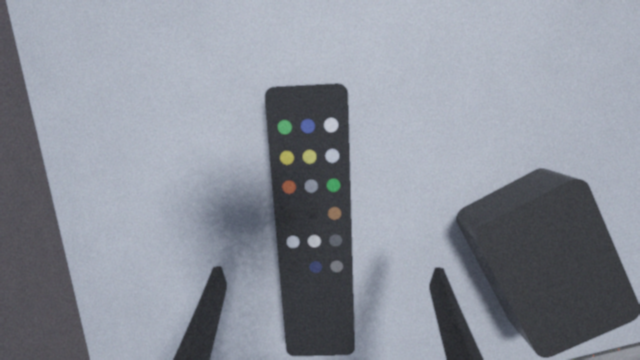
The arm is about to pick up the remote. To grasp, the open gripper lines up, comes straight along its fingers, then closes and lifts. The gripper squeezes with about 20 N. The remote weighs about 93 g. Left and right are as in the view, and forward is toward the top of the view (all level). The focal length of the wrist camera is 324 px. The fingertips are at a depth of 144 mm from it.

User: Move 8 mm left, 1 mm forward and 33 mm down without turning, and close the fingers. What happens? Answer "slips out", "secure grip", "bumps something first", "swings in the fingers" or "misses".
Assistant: misses

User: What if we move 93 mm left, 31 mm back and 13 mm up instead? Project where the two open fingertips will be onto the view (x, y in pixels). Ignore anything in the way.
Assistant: [9, 353] and [218, 355]

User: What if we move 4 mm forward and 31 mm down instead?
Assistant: [242, 238] and [413, 239]

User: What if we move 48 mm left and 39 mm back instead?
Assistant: [130, 347] and [322, 349]

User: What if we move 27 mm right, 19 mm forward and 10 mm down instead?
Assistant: [287, 228] and [488, 228]
